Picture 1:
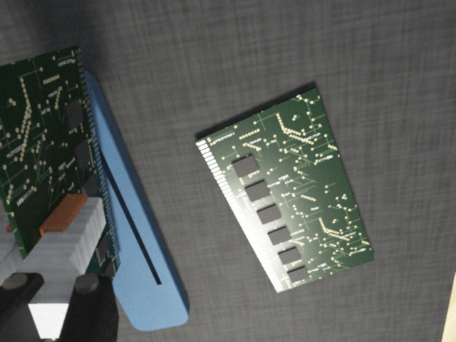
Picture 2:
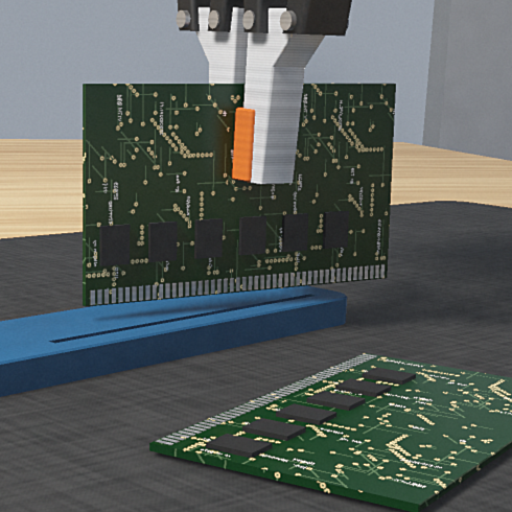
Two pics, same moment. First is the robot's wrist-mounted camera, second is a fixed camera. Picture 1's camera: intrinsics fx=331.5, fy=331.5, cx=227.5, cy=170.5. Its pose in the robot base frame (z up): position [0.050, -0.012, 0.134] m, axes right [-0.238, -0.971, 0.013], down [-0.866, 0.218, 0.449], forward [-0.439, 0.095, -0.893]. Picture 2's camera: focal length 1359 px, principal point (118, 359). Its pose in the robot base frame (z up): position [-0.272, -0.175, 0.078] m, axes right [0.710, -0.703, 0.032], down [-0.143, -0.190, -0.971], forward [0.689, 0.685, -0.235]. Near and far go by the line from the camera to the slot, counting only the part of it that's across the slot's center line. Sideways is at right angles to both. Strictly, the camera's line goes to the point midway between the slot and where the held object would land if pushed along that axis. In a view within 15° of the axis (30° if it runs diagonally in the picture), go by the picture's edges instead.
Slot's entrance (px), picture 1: (123, 205)
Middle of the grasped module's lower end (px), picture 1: (101, 172)
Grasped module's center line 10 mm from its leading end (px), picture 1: (92, 183)
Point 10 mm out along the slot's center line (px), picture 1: (117, 218)
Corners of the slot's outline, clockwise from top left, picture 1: (73, 104), (80, 103), (161, 281), (156, 282)
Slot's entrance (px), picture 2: (195, 316)
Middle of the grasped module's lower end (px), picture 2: (244, 291)
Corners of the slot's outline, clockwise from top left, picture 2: (53, 340), (306, 294), (313, 296), (60, 342)
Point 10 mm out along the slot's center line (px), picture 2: (197, 277)
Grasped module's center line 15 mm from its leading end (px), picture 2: (246, 234)
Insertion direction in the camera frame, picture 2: [-0.03, 0.97, 0.24]
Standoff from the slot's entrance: 4.2 mm
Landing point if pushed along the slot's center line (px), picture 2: (244, 306)
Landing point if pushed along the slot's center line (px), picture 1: (104, 167)

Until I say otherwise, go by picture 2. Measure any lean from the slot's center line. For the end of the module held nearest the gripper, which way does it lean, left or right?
left

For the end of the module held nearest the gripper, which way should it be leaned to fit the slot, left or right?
right

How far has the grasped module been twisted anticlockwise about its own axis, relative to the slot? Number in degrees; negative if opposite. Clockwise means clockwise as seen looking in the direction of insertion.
-14

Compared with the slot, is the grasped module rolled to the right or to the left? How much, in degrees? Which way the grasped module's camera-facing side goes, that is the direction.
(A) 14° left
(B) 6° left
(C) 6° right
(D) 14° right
A

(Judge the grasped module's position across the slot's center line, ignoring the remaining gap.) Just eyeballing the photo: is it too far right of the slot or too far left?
It's too far right.

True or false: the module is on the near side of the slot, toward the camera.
False

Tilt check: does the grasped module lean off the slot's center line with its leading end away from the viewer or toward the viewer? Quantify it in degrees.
Toward, 1°

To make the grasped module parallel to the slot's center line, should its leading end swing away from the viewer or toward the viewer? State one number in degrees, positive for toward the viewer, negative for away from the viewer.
-1
